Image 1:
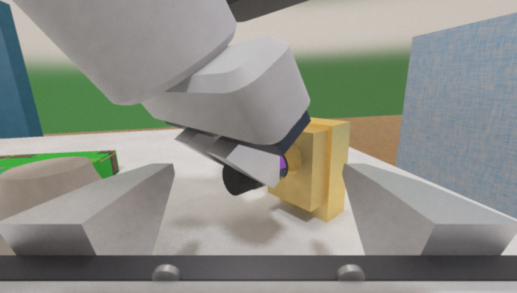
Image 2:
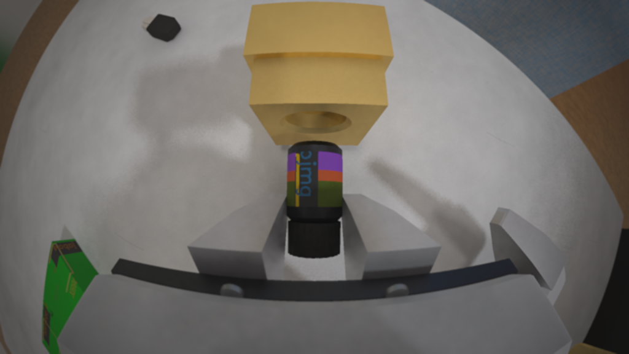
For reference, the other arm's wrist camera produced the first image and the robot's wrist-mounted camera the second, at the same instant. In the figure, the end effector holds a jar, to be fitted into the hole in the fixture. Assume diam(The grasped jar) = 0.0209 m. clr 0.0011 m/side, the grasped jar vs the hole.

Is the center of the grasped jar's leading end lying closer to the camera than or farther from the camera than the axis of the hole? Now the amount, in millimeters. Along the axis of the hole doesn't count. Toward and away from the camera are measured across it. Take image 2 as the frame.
farther, 3.5 mm
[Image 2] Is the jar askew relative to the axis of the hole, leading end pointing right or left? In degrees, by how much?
0°
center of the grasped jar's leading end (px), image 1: (279, 163)
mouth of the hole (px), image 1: (286, 156)
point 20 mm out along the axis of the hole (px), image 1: (266, 163)
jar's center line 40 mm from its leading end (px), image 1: (232, 179)
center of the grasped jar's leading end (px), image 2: (315, 145)
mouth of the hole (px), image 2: (315, 123)
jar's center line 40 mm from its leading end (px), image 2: (314, 250)
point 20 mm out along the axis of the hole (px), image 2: (315, 176)
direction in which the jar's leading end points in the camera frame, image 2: [0.01, -1.00, 0.09]
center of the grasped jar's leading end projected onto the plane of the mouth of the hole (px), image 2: (315, 126)
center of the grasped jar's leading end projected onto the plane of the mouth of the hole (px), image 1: (286, 161)
